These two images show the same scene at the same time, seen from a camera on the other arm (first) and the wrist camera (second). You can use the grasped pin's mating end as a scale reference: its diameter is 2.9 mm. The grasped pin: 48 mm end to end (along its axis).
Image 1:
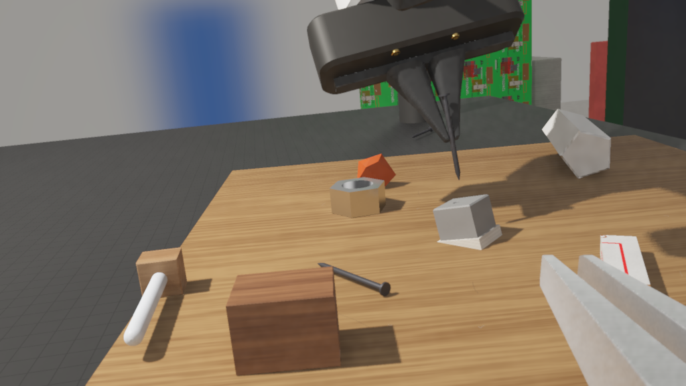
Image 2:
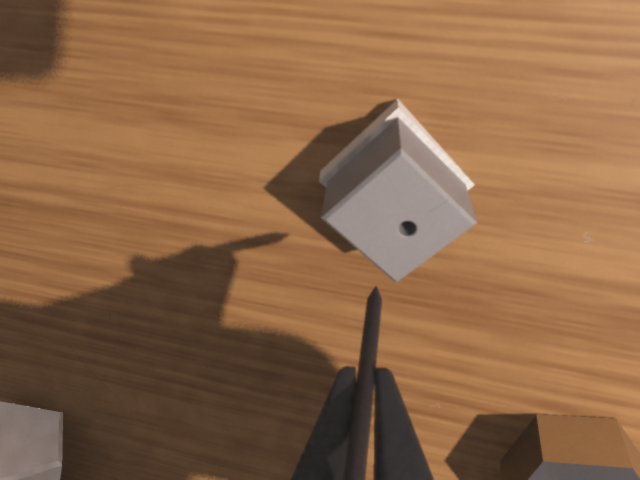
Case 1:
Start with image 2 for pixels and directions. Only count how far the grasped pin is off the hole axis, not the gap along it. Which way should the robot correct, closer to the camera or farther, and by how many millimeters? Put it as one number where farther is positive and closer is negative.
-7 mm
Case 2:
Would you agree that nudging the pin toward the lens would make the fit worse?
No
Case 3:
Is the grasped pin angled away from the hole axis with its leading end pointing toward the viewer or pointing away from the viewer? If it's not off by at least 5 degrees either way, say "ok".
ok
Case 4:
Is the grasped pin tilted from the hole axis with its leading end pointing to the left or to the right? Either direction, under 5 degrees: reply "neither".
neither
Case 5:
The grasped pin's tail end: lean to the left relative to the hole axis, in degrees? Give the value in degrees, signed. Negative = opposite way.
4
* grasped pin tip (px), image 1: x=459, y=180
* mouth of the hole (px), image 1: x=456, y=202
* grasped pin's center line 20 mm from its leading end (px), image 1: x=452, y=144
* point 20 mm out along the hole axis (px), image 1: x=447, y=166
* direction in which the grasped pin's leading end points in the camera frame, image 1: [0.19, 0.97, 0.11]
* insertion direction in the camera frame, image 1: [0.26, 0.96, 0.11]
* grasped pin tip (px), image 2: x=376, y=286
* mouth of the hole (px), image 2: x=407, y=229
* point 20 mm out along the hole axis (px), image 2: x=412, y=289
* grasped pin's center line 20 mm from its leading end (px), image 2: x=367, y=358
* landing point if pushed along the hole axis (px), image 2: x=376, y=258
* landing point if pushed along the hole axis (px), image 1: x=463, y=197
